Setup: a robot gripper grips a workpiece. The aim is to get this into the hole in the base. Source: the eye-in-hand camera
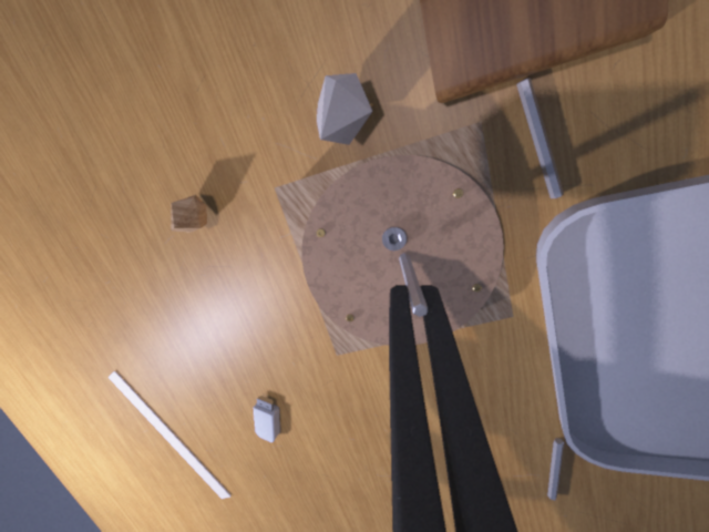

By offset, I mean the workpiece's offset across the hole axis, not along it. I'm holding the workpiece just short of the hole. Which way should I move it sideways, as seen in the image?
Left.

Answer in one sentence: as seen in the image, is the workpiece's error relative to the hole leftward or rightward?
Its error is rightward.

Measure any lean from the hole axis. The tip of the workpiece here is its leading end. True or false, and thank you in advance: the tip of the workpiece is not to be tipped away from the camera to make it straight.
False

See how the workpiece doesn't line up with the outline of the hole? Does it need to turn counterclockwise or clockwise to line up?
counterclockwise

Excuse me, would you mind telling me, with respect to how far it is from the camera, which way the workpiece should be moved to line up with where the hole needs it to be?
Nearer the camera

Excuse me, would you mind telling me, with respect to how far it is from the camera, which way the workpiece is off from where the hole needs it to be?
Too far from the camera

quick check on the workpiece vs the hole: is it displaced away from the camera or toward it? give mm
away from the camera, 8.8 mm
